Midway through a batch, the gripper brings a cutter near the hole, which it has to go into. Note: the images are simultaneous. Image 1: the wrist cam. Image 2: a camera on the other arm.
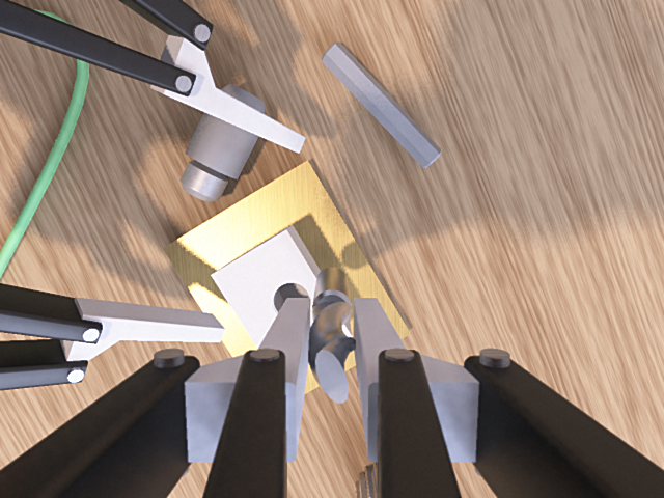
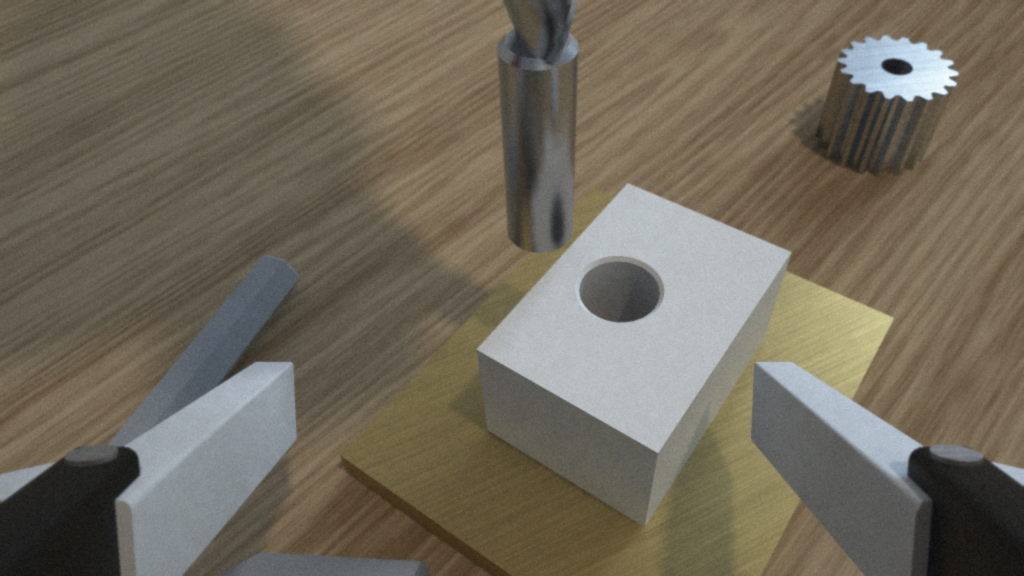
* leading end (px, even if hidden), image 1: (332, 281)
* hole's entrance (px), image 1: (291, 300)
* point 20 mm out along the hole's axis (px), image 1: (286, 314)
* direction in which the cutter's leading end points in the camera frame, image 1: [0.00, -0.15, 0.99]
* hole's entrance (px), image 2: (619, 288)
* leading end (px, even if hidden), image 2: (540, 233)
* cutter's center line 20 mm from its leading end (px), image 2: (539, 148)
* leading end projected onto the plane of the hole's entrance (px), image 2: (540, 244)
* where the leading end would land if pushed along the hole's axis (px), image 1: (332, 280)

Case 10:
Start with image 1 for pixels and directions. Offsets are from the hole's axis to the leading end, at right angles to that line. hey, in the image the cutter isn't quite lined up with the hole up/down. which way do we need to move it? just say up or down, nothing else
down

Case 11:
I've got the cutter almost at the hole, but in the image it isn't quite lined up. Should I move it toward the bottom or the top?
bottom

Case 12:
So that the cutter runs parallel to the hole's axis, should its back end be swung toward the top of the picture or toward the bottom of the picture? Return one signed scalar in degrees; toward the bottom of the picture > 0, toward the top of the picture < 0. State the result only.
-1
